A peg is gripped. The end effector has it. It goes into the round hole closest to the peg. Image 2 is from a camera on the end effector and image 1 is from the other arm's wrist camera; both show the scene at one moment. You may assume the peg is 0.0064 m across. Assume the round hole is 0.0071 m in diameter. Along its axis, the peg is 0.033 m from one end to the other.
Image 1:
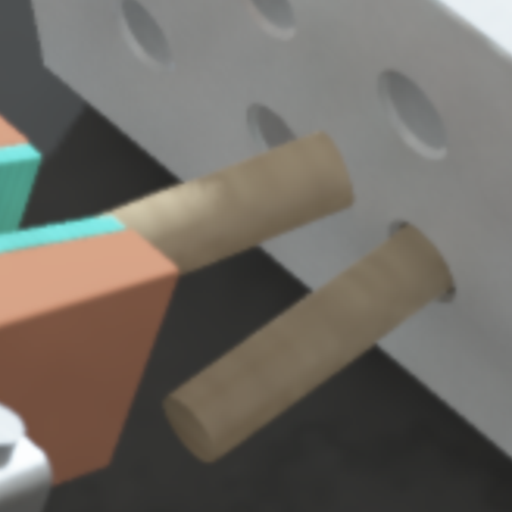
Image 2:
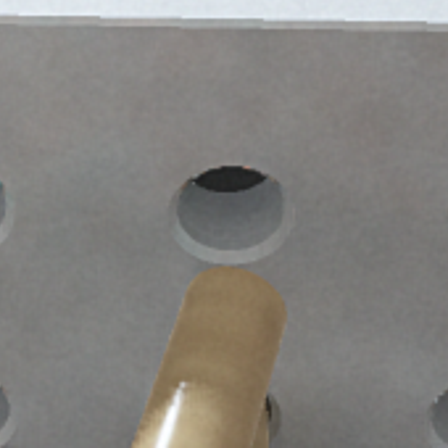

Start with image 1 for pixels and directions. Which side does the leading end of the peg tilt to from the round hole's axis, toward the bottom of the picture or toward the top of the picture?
Down
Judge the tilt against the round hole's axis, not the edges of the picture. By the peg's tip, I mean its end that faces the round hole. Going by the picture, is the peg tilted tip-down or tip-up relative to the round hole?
tip-down
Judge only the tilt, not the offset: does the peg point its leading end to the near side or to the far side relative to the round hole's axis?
Near side
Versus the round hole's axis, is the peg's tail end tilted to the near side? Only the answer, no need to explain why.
No
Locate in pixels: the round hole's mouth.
[412, 115]
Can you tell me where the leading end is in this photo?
[335, 168]
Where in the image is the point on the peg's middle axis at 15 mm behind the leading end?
[158, 238]
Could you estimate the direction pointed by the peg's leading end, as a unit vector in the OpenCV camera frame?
[0.86, -0.38, 0.34]
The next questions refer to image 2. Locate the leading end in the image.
[235, 308]
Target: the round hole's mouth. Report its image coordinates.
[231, 215]
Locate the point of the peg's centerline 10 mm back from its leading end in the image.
[196, 431]
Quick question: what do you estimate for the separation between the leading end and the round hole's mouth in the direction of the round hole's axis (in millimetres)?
8.1 mm
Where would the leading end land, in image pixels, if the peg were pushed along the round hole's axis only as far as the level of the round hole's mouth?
[231, 215]
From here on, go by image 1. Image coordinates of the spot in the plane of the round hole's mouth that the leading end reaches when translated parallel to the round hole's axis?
[412, 115]
